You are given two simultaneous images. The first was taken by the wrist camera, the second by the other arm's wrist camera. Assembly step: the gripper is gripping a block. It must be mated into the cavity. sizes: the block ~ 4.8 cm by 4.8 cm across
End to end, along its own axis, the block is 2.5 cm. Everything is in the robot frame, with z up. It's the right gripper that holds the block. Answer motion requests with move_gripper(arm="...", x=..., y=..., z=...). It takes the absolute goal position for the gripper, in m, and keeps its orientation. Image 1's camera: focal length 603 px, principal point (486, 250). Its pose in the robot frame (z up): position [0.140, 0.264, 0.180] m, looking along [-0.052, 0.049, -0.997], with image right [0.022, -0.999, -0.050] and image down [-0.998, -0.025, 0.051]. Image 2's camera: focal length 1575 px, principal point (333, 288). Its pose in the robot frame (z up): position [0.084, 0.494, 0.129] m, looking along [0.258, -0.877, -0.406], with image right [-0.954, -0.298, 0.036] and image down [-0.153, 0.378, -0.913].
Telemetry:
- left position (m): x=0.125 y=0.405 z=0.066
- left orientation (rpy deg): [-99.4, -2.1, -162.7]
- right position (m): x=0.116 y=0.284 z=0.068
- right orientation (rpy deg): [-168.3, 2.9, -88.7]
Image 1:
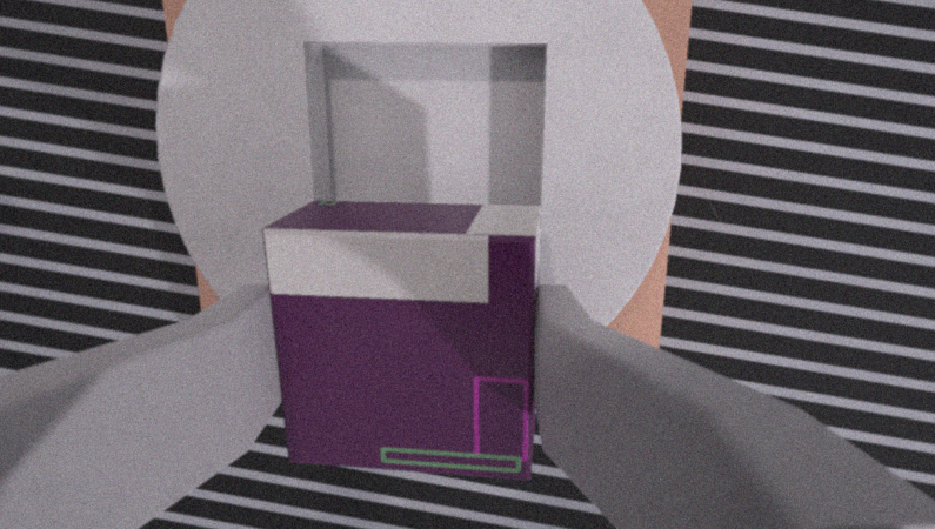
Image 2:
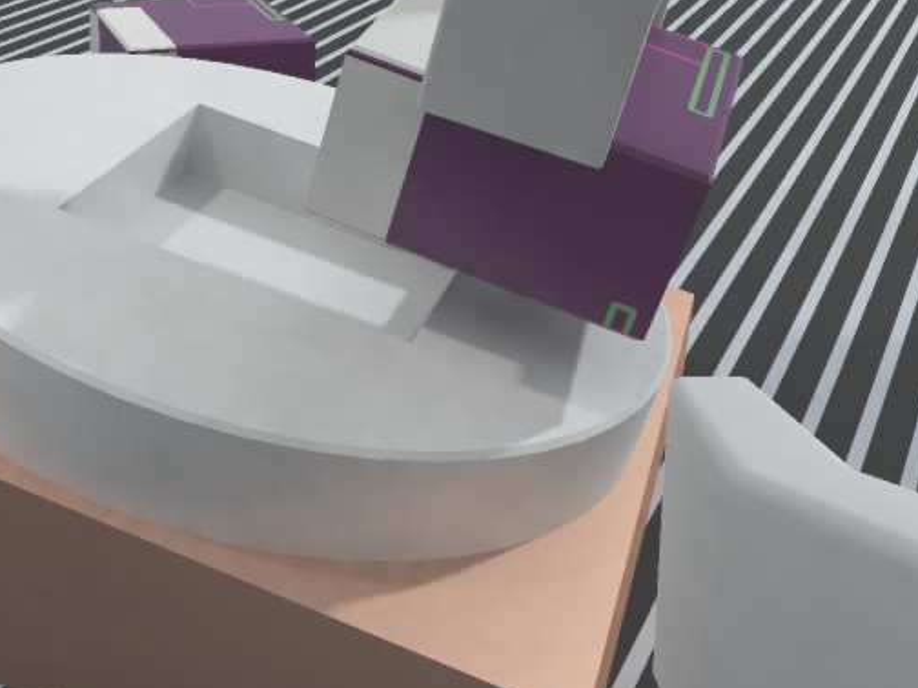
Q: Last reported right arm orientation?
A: [-168.3, 2.9, -88.7]
